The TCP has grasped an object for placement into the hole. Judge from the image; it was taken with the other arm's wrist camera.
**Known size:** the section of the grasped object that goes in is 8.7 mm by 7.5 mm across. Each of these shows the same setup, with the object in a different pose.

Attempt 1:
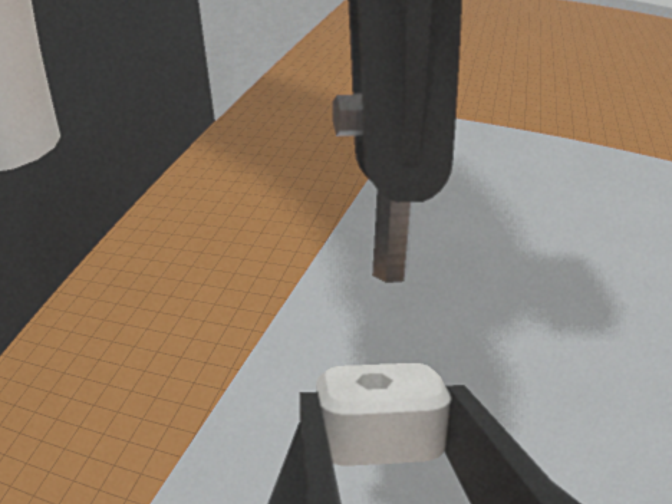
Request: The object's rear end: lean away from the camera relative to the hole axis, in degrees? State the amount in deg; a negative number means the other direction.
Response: -11
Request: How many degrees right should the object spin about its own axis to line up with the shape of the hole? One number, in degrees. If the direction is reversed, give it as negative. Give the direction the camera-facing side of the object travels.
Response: -7
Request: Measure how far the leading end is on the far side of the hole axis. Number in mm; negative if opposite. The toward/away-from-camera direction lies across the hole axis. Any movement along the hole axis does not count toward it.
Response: +6.6
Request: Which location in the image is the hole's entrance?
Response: (374, 381)
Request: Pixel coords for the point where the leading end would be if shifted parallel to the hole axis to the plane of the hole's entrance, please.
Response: (386, 368)
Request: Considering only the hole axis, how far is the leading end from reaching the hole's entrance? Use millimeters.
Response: 23.8 mm

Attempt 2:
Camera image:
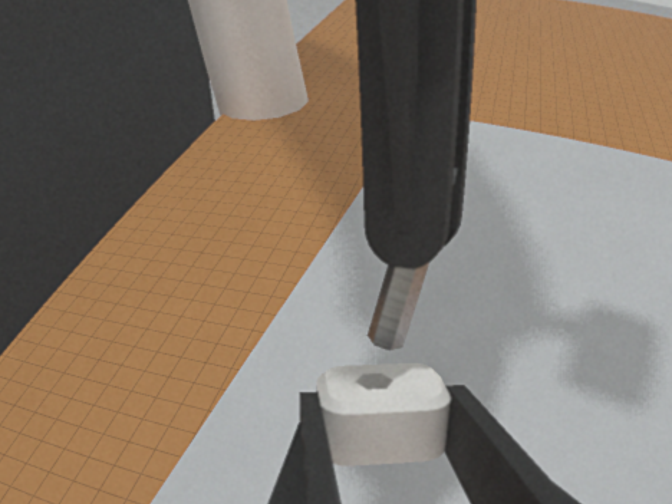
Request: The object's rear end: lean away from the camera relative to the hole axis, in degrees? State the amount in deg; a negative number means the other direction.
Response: +3
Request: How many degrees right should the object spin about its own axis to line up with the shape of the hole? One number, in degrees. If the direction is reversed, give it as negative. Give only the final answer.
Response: +21
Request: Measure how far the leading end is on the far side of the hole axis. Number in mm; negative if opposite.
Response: +0.3
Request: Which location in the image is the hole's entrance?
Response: (374, 381)
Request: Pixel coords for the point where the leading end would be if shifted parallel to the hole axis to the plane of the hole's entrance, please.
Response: (382, 380)
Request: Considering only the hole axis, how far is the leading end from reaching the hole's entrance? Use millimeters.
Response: 9.6 mm

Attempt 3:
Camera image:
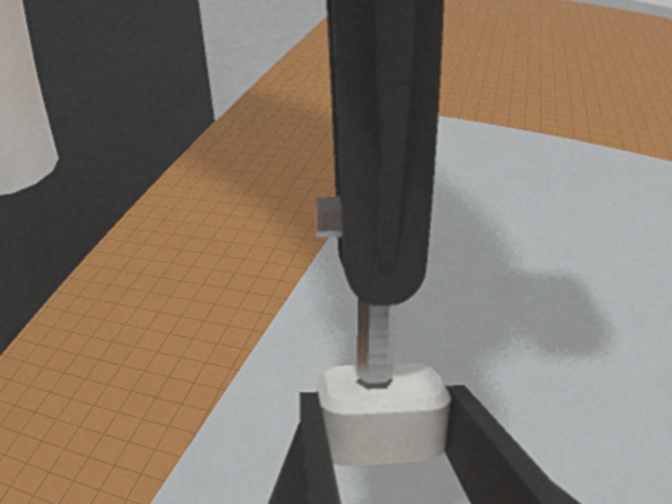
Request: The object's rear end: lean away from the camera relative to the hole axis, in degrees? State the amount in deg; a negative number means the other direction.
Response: 0
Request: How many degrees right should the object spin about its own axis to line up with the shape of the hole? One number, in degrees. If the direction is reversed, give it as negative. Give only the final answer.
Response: 0
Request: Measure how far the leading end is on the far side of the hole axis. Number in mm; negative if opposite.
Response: 0.0
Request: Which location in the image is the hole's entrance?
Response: (374, 381)
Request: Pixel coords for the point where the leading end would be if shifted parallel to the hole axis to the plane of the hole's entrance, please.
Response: (374, 381)
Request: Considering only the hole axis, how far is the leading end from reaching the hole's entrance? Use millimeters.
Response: 1.1 mm

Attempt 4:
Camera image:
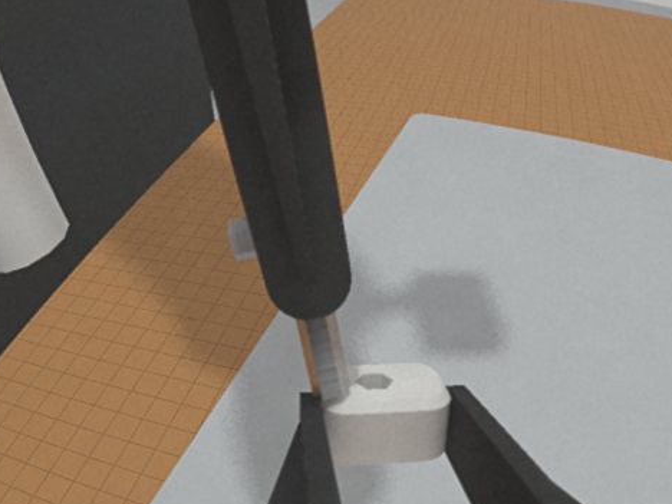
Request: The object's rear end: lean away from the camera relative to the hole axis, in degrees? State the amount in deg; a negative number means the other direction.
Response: +2
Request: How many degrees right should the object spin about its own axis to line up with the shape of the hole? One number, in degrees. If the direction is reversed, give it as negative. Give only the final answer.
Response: +1
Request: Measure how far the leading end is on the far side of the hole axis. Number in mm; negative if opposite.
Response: -7.5
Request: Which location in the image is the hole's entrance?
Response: (374, 381)
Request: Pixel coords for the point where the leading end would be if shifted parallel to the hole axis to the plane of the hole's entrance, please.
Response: (331, 396)
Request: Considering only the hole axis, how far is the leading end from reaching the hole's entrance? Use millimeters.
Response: 0.9 mm

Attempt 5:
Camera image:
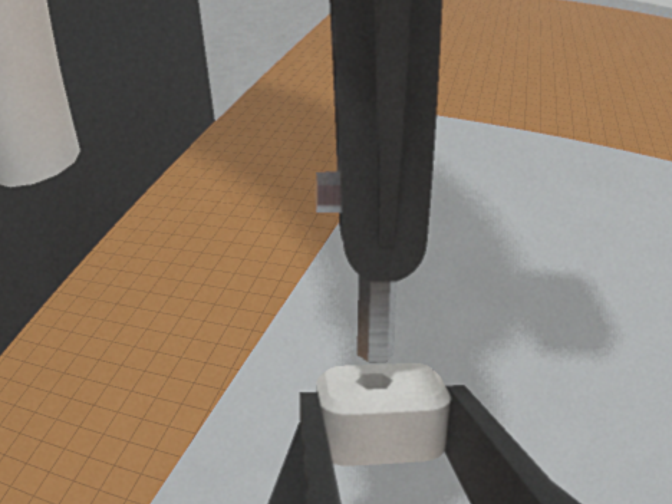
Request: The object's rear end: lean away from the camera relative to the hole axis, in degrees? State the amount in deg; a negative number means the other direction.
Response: 0
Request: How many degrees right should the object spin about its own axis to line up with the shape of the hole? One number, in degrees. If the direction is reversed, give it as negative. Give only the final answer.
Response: 0
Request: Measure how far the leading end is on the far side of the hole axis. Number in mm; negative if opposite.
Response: -0.1
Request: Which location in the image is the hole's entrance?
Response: (374, 381)
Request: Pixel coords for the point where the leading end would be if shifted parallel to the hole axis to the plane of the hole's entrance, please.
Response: (374, 381)
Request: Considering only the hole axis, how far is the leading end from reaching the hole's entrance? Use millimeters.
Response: 6.4 mm

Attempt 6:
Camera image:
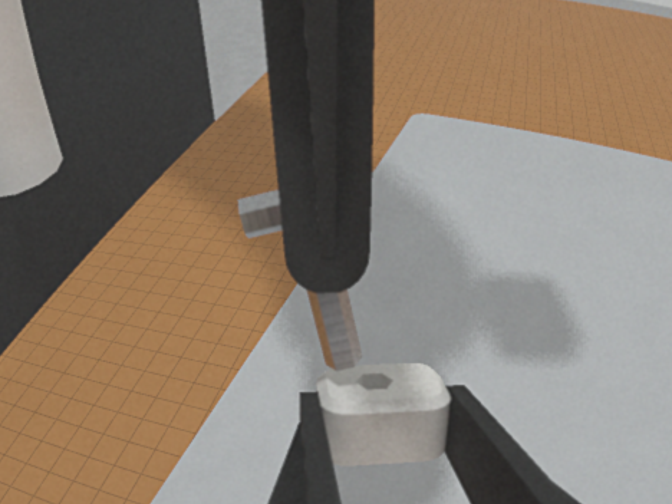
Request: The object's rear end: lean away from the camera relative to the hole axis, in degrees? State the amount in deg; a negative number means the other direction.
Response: -4
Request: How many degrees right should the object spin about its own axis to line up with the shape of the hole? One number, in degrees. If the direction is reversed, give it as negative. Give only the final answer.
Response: +2
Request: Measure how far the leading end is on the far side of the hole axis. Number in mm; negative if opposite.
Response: -1.3
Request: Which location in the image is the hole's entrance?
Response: (374, 381)
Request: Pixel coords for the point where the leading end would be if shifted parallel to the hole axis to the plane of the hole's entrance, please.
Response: (344, 383)
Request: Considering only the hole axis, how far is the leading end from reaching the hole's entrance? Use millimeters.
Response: 5.3 mm

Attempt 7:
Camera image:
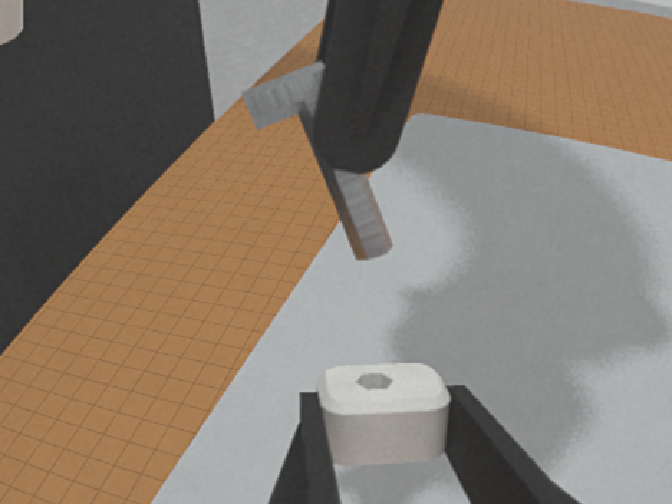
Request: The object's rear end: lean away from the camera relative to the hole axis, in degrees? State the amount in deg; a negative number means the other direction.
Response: +4
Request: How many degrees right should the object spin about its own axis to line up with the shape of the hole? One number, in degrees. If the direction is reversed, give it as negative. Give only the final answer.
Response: -3
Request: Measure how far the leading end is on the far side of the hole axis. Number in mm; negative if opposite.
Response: -1.3
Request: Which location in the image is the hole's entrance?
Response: (374, 381)
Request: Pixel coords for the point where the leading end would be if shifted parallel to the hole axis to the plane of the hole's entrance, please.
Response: (371, 383)
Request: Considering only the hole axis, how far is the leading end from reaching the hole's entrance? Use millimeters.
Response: 31.1 mm

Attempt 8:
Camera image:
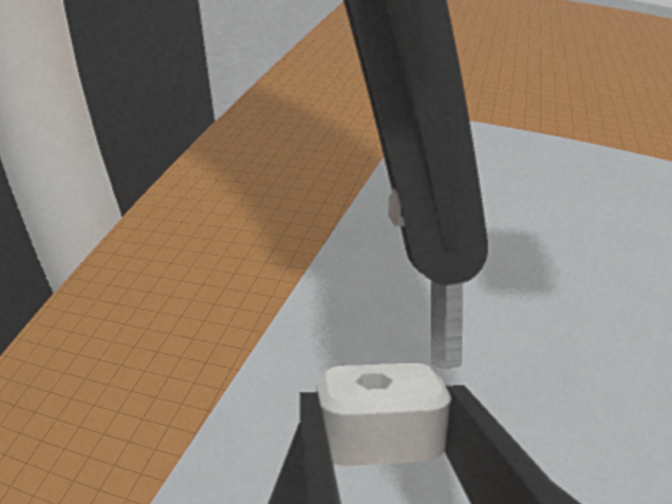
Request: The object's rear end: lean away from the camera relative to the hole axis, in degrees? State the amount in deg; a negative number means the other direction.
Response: +11
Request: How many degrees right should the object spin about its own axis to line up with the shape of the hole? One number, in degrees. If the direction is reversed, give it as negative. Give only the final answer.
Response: -12
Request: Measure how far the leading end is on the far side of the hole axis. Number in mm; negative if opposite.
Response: +8.6
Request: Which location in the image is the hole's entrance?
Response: (374, 381)
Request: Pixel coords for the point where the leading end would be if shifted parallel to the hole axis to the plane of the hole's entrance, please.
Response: (446, 369)
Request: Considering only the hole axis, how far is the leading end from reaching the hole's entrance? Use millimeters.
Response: 1.2 mm
